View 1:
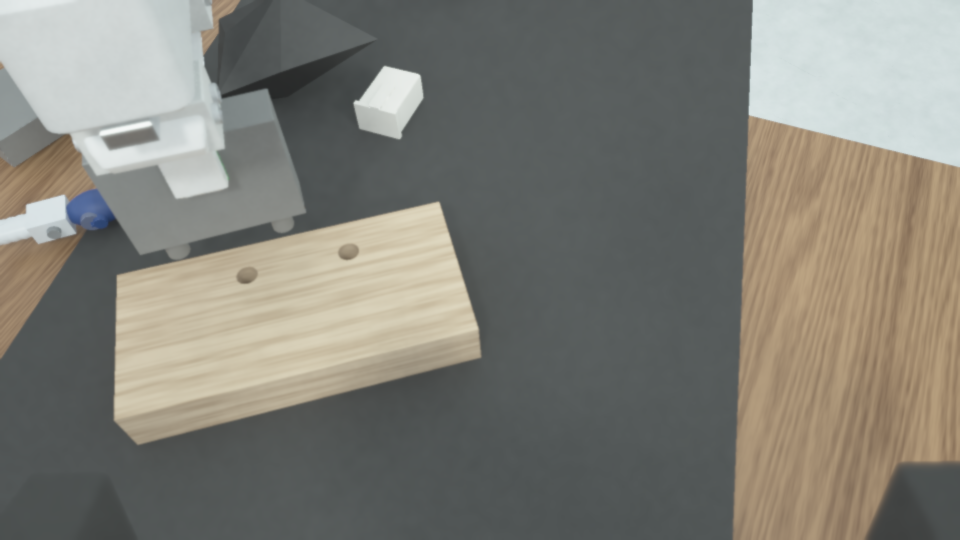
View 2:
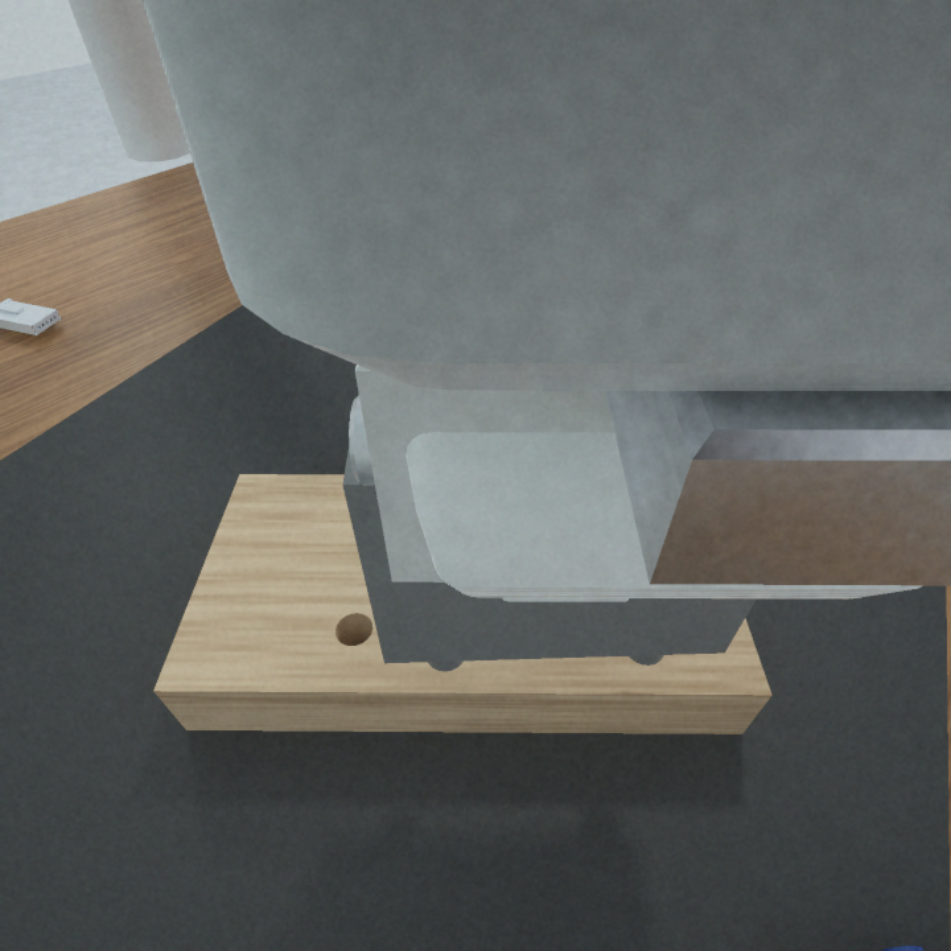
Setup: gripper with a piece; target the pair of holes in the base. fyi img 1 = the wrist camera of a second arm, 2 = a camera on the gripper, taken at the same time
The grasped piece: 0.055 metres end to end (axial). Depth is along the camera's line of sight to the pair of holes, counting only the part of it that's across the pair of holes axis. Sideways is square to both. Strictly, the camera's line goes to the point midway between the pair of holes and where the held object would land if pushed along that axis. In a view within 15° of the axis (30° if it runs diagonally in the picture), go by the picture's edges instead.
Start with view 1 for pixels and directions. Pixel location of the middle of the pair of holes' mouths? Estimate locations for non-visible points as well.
(298, 263)
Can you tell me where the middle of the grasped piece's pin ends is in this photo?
(232, 238)
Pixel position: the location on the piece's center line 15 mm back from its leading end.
(219, 211)
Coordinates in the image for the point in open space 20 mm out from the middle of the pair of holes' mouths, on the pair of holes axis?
(284, 228)
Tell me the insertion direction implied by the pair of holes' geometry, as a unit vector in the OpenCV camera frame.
[0.04, 0.59, 0.81]
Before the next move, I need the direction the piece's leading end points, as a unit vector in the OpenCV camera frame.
[0.04, 0.60, 0.80]
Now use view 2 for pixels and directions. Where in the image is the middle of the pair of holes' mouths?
(442, 629)
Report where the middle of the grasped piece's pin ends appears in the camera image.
(544, 651)
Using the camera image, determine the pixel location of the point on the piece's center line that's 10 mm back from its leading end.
(549, 623)
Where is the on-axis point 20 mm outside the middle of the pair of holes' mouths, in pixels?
(437, 574)
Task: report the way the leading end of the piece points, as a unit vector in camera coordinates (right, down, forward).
[0.01, 0.70, 0.71]
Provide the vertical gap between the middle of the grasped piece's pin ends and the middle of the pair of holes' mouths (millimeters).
9.7 mm
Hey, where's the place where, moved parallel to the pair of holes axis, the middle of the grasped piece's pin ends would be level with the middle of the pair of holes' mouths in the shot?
(541, 675)
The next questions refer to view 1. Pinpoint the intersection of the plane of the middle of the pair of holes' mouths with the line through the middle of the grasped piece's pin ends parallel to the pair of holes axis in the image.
(240, 255)
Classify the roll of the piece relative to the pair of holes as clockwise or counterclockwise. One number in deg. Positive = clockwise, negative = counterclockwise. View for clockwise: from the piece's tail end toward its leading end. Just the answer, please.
-2
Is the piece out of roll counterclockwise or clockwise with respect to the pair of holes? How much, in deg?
counterclockwise, 2°
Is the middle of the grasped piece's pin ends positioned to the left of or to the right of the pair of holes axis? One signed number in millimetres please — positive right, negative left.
-17.7
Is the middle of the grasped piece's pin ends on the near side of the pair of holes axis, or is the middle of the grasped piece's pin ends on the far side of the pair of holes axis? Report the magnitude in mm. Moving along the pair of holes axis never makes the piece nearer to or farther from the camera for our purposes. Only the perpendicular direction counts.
far side, 14.2 mm
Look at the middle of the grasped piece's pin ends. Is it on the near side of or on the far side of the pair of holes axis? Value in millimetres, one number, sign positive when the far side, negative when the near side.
+14.2
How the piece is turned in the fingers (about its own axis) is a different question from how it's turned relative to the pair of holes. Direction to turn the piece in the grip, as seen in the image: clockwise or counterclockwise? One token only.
clockwise
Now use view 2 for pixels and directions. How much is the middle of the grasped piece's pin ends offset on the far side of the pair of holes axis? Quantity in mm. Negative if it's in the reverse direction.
-9.5
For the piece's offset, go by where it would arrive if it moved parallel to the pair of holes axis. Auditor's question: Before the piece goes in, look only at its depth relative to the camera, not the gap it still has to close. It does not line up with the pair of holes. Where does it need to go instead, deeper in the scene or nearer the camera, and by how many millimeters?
Deeper in the scene, 9.5 mm
